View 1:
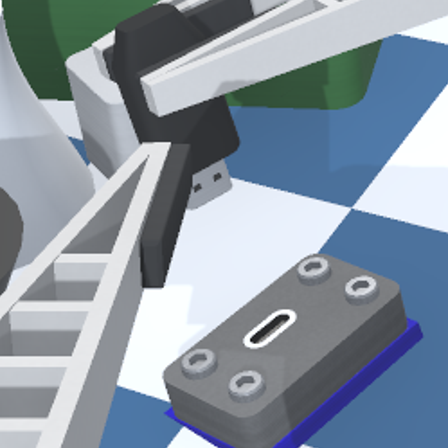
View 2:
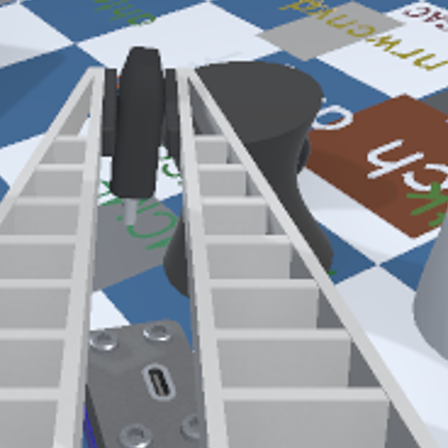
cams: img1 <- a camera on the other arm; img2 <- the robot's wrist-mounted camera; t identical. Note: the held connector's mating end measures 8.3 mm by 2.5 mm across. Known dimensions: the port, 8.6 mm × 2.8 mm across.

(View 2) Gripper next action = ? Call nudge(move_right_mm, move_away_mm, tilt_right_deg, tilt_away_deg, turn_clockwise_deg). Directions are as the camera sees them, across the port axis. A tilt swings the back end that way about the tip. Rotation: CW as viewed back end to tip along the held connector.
nudge(5.8, -6.1, -5, -1, -14)
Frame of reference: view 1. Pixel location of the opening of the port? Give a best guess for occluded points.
[270, 328]
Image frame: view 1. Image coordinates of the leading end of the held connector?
[209, 197]
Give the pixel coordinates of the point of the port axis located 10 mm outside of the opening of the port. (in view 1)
[257, 282]
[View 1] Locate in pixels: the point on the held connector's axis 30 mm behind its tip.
[150, 29]
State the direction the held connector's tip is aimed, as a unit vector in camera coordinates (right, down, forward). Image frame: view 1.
[0.25, 0.87, 0.43]
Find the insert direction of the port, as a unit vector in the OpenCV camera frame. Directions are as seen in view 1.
[0.18, 0.85, 0.50]
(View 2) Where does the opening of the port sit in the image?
[159, 382]
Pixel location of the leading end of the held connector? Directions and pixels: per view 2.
[128, 215]
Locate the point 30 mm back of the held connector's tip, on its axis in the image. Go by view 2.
[143, 67]
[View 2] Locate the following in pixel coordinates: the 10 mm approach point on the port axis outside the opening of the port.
[159, 339]
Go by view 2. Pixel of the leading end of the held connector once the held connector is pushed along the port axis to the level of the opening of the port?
[129, 361]
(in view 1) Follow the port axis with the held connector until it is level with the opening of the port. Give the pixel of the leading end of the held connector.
[256, 361]
